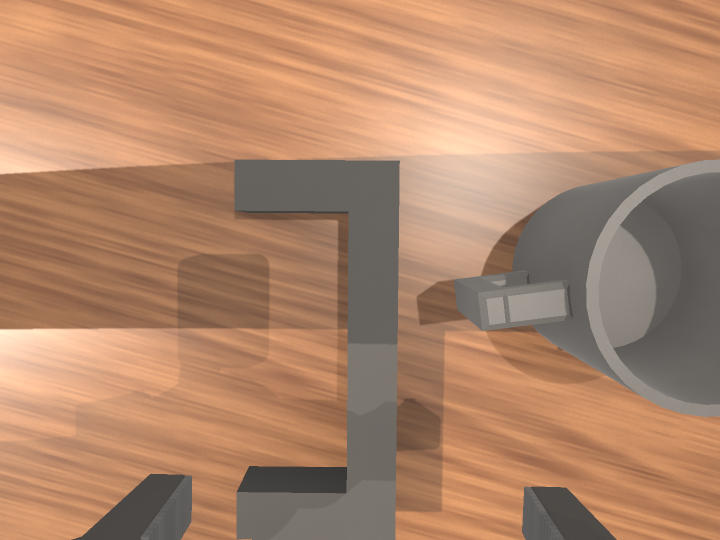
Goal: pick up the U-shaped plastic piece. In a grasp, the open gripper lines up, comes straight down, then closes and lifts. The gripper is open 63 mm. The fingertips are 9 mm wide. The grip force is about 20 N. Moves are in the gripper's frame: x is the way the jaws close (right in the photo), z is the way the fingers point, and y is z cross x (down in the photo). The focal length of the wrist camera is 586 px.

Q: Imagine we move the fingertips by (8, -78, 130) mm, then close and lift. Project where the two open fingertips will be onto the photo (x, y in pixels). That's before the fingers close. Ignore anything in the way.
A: (310, 163) and (466, 168)

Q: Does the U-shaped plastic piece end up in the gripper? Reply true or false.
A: false

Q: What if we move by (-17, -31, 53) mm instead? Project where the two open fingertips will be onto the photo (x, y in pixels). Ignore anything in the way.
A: (186, 300) and (413, 307)

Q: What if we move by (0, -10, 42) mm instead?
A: (239, 387) and (480, 394)
